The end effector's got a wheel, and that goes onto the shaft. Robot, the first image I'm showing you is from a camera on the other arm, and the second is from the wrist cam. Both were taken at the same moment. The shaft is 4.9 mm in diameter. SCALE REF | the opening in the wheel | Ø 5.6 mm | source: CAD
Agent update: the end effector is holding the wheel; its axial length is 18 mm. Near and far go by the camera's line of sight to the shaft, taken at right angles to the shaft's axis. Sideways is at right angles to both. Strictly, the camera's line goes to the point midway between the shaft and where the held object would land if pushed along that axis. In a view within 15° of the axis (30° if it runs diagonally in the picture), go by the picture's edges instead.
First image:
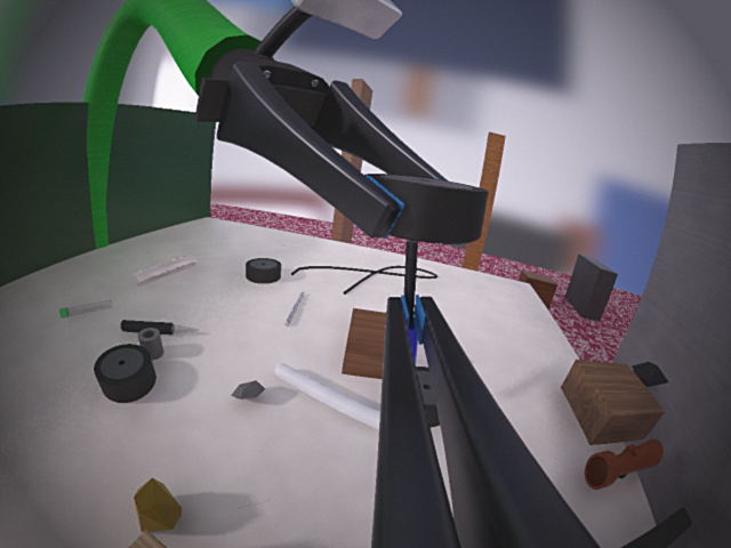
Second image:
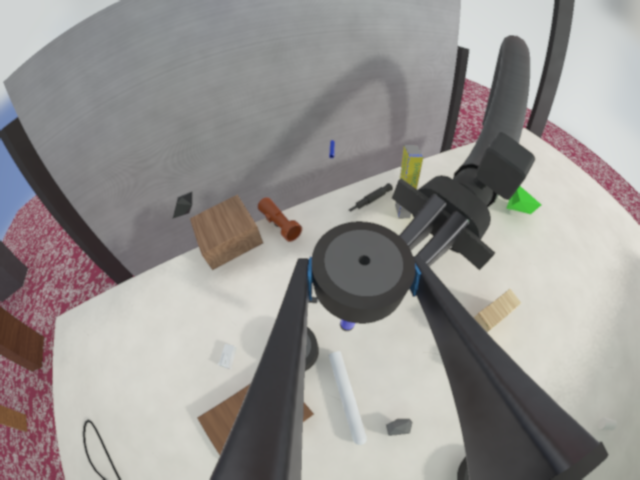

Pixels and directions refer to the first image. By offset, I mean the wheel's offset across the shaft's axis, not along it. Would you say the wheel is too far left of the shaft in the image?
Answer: No
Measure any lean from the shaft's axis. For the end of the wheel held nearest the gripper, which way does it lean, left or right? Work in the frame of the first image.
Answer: right
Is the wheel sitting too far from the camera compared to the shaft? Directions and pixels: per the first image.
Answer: No
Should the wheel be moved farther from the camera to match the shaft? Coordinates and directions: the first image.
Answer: Yes
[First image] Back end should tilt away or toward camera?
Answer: away
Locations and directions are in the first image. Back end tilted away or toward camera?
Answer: toward
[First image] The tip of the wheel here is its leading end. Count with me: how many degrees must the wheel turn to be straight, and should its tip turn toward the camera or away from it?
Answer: 3 degrees, toward the camera.
